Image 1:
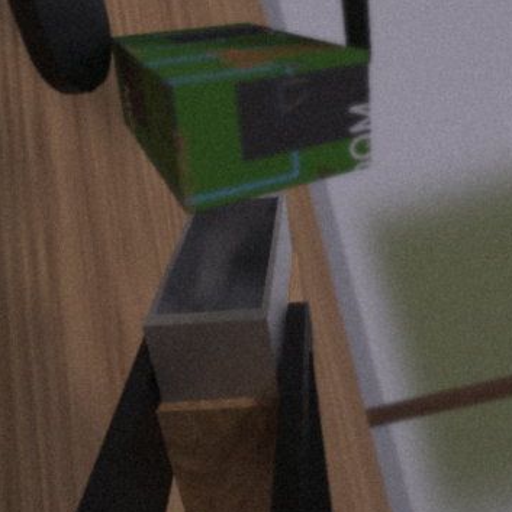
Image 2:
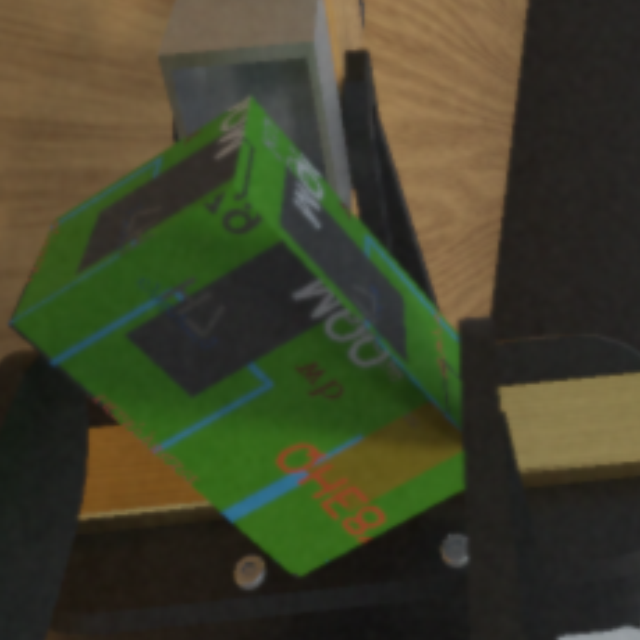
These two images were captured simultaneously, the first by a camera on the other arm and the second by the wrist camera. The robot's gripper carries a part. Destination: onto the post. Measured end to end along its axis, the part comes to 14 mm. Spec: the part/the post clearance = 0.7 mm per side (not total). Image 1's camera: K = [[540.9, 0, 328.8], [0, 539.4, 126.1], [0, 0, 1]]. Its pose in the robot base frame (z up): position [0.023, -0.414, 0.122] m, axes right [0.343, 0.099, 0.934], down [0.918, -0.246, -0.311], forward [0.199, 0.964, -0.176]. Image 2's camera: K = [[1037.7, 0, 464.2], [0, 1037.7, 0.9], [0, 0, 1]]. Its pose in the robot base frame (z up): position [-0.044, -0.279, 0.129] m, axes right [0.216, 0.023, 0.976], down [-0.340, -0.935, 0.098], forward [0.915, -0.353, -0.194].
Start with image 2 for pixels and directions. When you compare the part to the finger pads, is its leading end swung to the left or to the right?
left
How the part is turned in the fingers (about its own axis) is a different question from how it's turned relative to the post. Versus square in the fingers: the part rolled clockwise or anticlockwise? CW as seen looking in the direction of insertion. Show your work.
Across its leading end, its midline runs from (188,345) to (374,236)
Square in the fingers, that would run from (164,304) to (394,279)
So it's rolled about 29° anticlockwise
=> anticlockwise
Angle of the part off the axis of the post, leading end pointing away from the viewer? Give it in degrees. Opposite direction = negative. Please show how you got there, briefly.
If it were straight, the part would be seen about 46° from end-on
It's seen about 40° from end-on
Its rear end leans 46 - 40 = 6° toward the viewer, so its leading end points away from the viewer
=> +6
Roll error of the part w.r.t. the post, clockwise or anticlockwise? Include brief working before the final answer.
Across its leading end, its midline runs from (188,345) to (374,236)
Matched to the post, that would run from (164,305) to (394,278)
So it's rolled about 29° anticlockwise
=> anticlockwise
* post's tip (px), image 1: (225,246)
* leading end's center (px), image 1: (230,143)
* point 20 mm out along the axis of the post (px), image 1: (204,131)
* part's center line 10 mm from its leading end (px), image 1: (222,74)
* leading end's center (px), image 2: (280,291)
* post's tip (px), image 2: (260,167)
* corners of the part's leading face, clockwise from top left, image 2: (54,218), (251,94), (480,357), (304,456)
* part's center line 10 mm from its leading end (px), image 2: (272,366)
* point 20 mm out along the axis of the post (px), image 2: (240,301)
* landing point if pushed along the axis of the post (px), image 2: (292,171)
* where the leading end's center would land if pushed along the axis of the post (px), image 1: (247,249)
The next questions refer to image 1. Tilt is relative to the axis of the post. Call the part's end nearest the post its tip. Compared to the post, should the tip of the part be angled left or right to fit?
Right.
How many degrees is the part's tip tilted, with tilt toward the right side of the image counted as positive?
-3°
